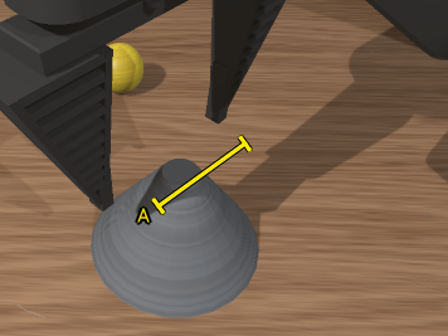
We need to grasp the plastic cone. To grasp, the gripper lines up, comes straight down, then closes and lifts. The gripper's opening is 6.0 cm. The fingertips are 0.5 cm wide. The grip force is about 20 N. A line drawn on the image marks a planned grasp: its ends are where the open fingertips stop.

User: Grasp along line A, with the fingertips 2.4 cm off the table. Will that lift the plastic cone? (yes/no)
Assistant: no
